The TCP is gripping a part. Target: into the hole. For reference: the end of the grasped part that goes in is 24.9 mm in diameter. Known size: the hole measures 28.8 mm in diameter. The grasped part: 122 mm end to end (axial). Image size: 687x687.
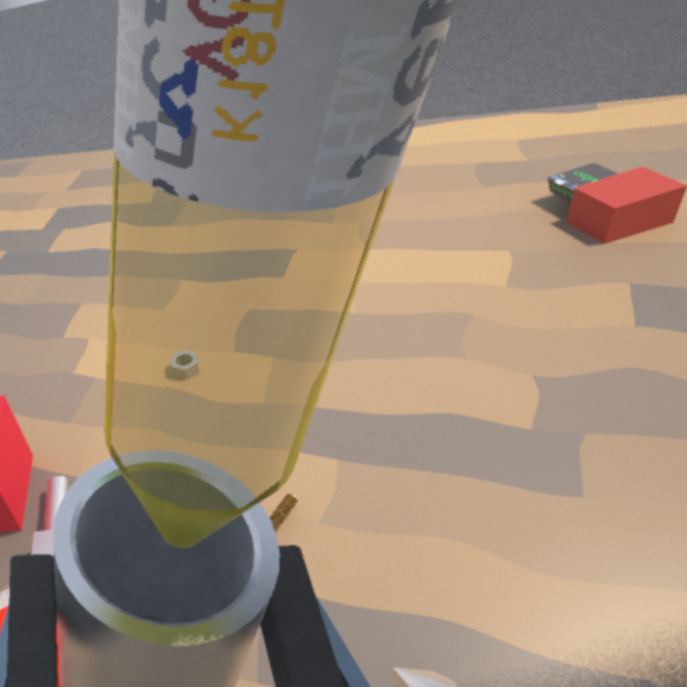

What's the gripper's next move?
Shift the part 2.4 mm left and 1.5 mm away from the camera. Then guide it straight in.
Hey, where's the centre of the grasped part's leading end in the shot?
(180, 530)
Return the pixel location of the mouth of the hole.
(164, 534)
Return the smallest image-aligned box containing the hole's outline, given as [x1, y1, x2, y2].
[75, 466, 255, 620]
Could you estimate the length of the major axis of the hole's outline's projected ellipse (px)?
183
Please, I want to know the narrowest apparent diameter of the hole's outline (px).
151
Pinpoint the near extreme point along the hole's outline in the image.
(149, 617)
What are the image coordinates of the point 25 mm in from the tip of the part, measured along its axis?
(201, 417)
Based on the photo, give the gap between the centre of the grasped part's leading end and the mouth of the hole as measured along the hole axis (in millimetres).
4.3
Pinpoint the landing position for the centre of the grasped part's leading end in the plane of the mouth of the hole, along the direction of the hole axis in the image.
(177, 546)
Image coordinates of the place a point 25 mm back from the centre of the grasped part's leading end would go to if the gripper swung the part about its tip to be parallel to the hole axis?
(201, 417)
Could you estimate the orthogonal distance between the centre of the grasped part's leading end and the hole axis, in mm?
2.9
